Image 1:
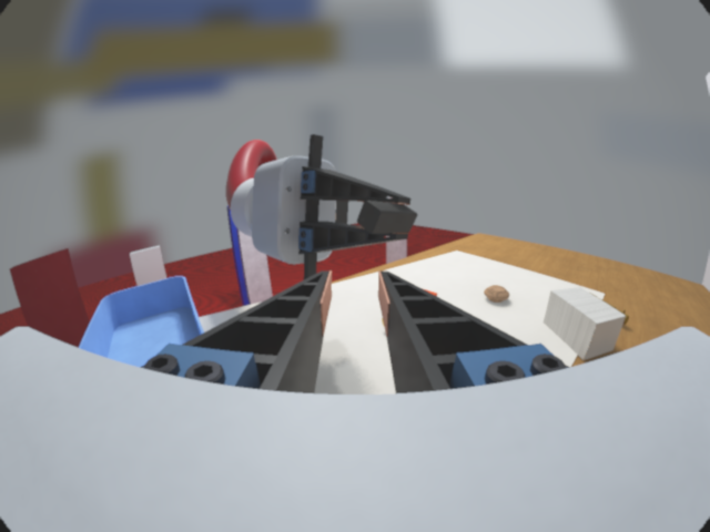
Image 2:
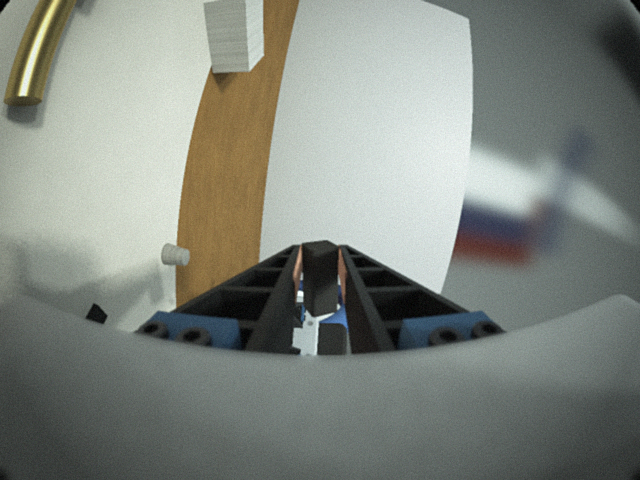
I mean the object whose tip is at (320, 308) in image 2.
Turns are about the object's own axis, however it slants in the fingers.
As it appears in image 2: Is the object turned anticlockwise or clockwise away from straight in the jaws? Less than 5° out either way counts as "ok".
Anticlockwise
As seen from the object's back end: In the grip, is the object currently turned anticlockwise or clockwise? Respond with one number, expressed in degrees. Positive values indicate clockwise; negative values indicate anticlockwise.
-24
